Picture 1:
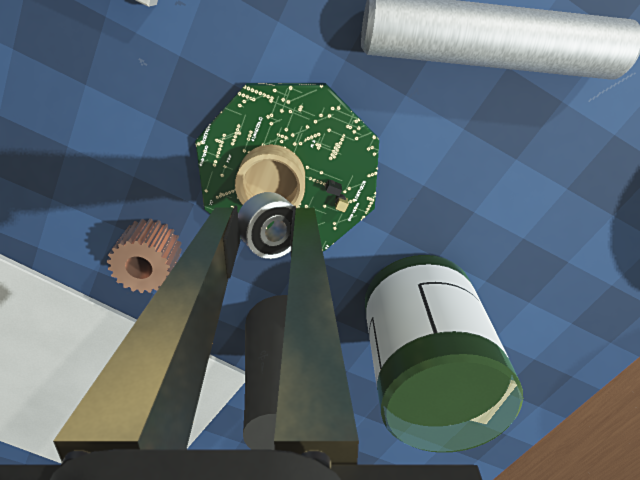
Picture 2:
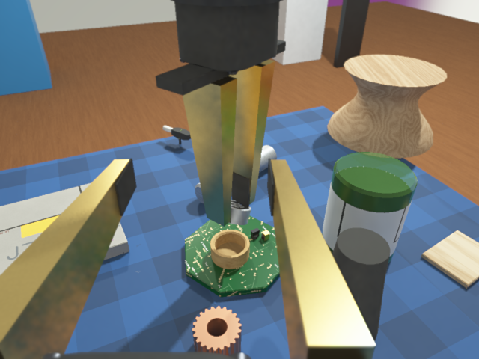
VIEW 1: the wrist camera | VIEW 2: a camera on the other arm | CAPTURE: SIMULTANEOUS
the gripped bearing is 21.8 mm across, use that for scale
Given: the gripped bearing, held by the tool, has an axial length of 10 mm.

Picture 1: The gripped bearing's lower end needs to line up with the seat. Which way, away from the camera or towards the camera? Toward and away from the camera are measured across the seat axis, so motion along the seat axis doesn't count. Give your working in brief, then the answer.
Picture 1: leading end at [264, 220], seat at [270, 187]
Picture 2: leading end at [232, 219], seat at [230, 243]
Let g be the gap along the axis, d the offset away from picture 1's camera, and s the offset to the right in picture 1
s ≈ 0.4 mm
In picture 1 it looks 12.2 mm out along the axis: 0.42 g + 0.91 d = 12.2
In picture 2 it looks 16.2 mm out along the axis: 0.71 g - 0.55 d + 0.43 s = 16.2
Solving: g = 24.3 mm, d = 2.2 mm
=> Towards
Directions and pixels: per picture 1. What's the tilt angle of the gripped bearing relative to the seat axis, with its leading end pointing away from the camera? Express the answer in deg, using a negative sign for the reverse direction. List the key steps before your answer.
Leading end at [264, 220]
10 mm back along its center line: [275, 230]
If it were straight, that would be at [261, 233]
The difference has a component of 3.8 px towards the camera
At about 2.47 px/mm, that's 3.8 / 2.47 = 1.5 mm
Its rear end leans asin(1.5 / 10) = 9° that way, so its leading end points away from the camera
=> 9
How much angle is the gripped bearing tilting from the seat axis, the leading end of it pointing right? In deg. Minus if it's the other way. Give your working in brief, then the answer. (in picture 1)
Leading end at [264, 220]
10 mm back along its center line: [275, 230]
If it were straight, that would be at [261, 233]
The difference has a component of 12.8 px right
At about 2.87 px/mm, that's 12.8 / 2.87 = 4.5 mm
Its rear end leans asin(4.5 / 10) = 27° that way, so its leading end points left
=> -27
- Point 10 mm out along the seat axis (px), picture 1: [267, 197]
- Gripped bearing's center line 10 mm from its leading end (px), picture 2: [235, 205]
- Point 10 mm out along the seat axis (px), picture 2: [229, 232]
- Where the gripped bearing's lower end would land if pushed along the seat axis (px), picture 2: [232, 244]
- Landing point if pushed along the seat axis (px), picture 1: [269, 192]
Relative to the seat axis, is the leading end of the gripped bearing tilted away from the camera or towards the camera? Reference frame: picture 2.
Towards
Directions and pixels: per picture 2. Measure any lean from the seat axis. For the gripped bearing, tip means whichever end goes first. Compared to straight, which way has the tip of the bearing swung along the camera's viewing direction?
Toward the camera
